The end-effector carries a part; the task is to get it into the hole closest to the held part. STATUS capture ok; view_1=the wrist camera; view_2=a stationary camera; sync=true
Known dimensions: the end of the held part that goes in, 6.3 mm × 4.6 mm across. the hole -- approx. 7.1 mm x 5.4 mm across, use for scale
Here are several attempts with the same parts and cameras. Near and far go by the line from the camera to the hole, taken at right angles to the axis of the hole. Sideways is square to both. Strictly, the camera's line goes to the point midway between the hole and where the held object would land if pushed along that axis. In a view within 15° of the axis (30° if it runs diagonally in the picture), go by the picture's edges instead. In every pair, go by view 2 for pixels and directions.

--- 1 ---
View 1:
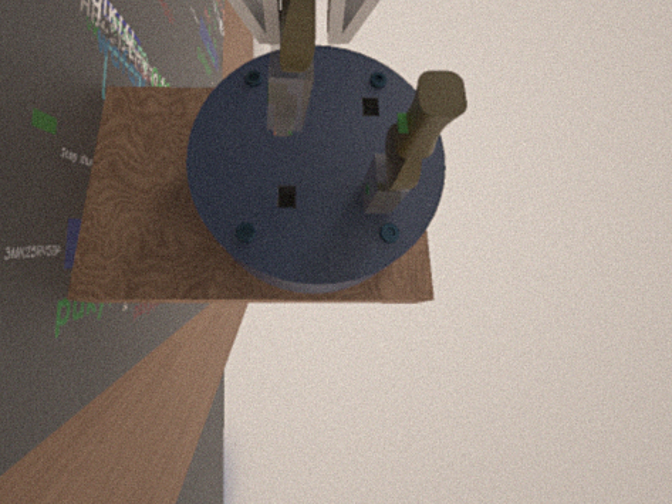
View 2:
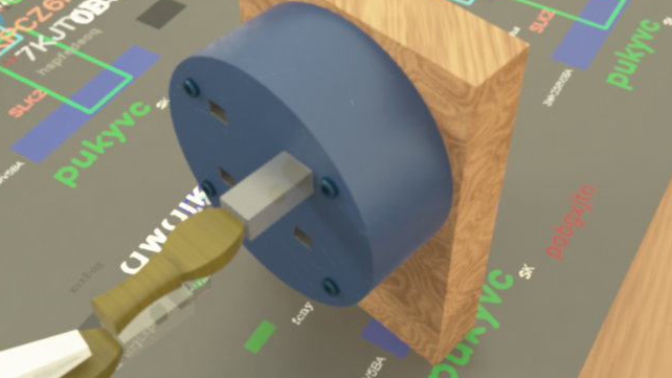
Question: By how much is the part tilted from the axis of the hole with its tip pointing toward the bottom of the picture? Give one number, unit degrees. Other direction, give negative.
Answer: 2
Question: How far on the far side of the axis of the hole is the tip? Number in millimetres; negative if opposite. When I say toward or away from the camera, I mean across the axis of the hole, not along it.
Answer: 6.3
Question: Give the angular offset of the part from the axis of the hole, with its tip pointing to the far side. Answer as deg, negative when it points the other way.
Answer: 4
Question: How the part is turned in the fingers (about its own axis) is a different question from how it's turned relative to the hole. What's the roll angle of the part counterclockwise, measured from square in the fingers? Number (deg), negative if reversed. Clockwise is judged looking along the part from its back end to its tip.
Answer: 0
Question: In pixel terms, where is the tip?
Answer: (204, 276)
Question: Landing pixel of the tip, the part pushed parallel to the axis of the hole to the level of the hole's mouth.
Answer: (277, 219)

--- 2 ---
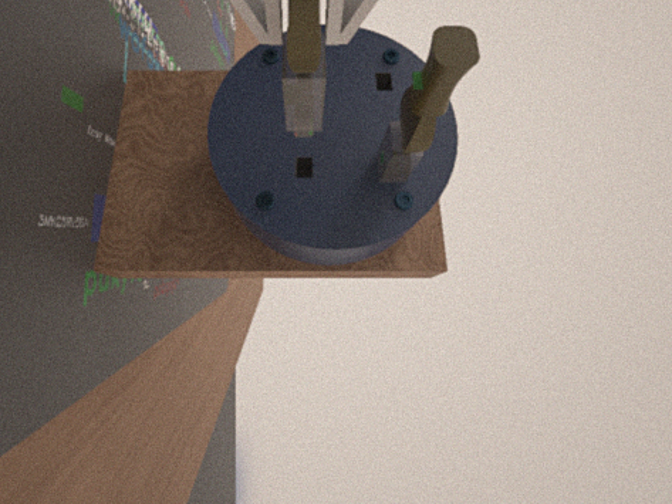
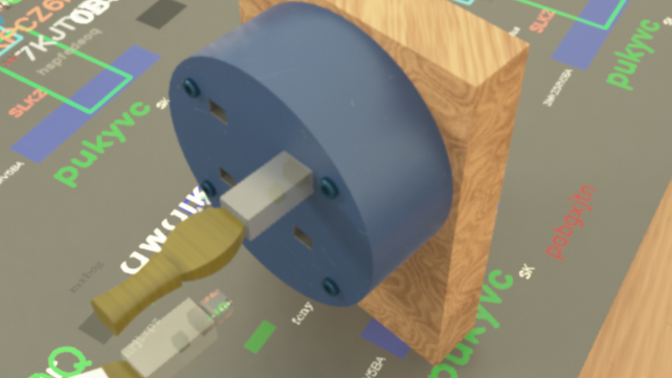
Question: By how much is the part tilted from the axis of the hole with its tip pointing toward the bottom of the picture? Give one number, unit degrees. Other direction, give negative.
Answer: 0
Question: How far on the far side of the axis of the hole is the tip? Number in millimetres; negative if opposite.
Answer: 0.0
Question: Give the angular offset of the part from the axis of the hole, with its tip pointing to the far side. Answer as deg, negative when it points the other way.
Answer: 0
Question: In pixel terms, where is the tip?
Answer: (225, 299)
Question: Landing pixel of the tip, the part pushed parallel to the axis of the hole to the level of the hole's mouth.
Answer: (302, 237)
